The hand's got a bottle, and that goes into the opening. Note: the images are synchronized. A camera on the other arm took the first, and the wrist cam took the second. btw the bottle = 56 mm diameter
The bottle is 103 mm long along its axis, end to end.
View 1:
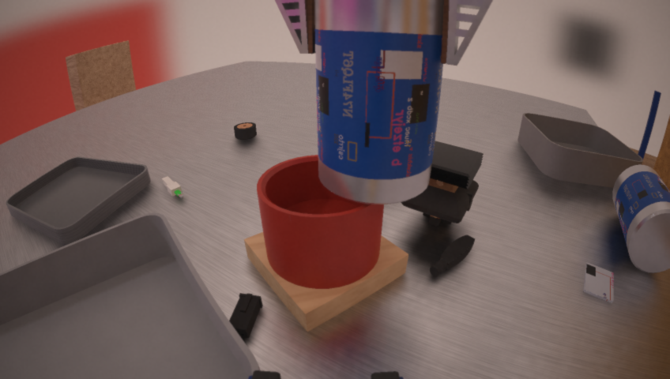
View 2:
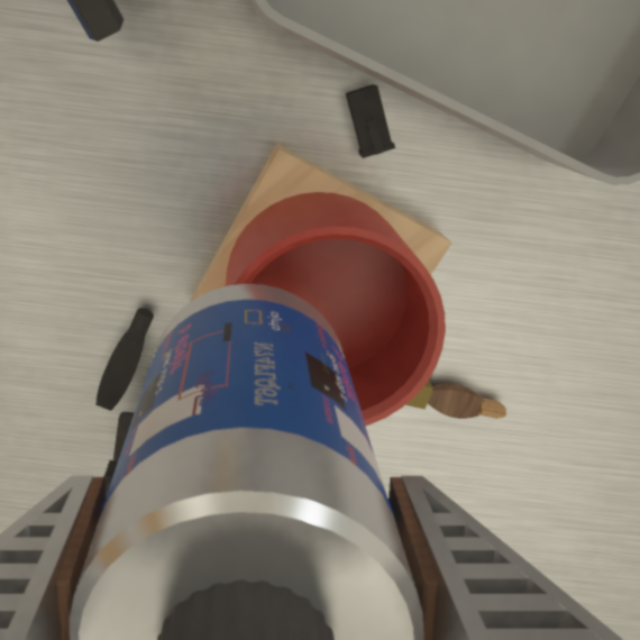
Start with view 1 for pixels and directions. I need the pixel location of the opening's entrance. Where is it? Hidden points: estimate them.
(321, 180)
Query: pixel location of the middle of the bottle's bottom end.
(374, 176)
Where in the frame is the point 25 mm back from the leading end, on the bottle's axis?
(376, 130)
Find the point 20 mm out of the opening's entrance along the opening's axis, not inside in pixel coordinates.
(320, 144)
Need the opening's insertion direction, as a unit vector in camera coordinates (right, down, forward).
[0.01, 0.87, 0.50]
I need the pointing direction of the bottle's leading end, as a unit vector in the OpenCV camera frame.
[0.01, 0.86, 0.51]
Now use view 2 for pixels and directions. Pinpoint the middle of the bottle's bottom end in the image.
(248, 370)
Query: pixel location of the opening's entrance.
(333, 334)
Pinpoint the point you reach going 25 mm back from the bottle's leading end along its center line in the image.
(248, 417)
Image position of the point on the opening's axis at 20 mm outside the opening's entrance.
(343, 367)
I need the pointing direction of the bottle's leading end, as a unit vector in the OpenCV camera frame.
[0.01, -0.27, 0.96]
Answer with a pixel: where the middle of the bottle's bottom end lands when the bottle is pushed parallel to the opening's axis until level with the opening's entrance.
(248, 366)
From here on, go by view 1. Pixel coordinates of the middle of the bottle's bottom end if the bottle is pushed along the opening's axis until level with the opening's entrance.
(373, 181)
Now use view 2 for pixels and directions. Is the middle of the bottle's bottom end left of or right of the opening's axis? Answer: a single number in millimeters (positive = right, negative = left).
-26.2
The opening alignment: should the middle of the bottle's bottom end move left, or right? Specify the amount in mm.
26.2 mm right
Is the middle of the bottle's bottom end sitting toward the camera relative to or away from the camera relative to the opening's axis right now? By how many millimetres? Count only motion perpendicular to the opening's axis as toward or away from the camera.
6.6 mm away
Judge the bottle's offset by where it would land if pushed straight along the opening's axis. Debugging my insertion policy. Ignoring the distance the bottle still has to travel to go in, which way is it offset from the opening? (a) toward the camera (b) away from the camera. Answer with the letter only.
b
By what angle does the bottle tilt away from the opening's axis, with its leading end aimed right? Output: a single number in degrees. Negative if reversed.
0
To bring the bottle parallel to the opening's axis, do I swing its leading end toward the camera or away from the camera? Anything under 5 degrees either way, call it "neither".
neither
